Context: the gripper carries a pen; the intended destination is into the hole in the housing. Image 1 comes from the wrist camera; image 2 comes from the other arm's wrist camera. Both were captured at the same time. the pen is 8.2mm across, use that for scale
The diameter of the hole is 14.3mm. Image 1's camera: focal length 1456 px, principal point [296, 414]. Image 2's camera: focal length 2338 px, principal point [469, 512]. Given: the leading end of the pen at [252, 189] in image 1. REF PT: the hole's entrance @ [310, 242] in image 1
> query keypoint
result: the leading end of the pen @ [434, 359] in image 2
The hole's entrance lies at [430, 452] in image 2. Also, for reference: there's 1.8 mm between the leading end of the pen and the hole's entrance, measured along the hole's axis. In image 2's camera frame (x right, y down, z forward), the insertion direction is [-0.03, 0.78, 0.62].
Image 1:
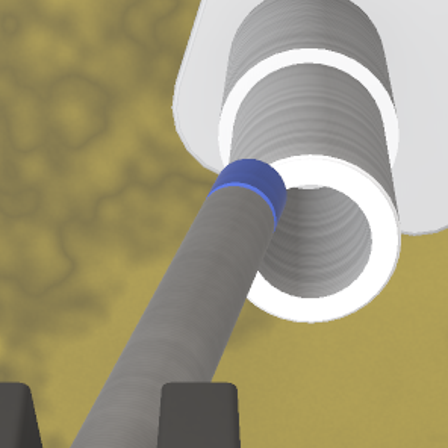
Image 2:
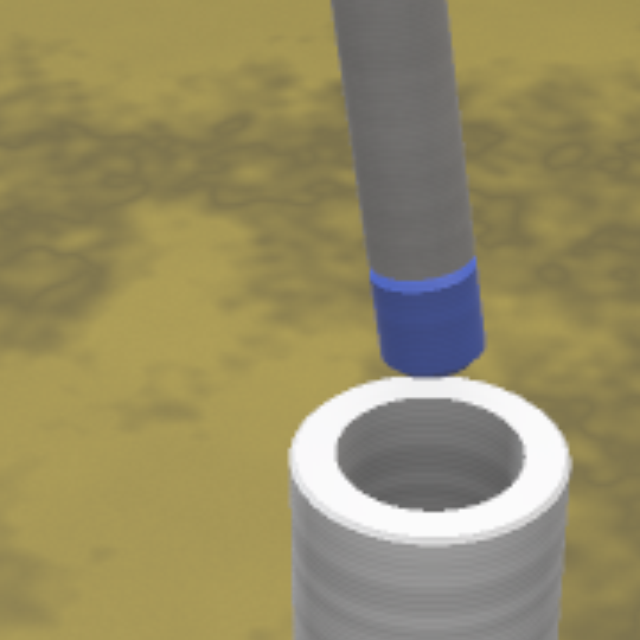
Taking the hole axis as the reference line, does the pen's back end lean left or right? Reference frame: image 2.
Left
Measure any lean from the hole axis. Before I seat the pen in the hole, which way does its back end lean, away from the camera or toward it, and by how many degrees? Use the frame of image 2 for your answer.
Away from the camera, by 5 degrees.
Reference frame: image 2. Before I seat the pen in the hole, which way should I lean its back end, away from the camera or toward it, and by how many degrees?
Toward the camera, by 5 degrees.
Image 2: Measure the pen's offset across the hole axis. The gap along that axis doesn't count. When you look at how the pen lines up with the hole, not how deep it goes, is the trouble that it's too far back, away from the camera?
Yes
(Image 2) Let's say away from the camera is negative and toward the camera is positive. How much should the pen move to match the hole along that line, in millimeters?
+9.8 mm
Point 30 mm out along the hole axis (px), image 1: [313, 360]
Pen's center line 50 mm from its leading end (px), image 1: [143, 415]
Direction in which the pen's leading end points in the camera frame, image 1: [0.16, -0.51, 0.85]
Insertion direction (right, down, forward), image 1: [0.00, -0.49, 0.87]
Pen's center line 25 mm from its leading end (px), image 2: [396, 58]
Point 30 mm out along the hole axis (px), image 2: [440, 95]
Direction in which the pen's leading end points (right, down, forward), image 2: [0.10, 0.83, 0.55]
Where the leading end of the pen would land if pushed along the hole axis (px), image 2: [434, 377]
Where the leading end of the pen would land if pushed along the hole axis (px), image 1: [252, 184]
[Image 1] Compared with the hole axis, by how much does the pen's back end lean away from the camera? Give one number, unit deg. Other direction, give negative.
2
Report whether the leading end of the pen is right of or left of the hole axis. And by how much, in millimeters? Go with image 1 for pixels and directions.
Left, 6.8 mm
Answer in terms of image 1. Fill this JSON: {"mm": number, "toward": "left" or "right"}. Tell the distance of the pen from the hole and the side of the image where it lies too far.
{"mm": 6.8, "toward": "left"}
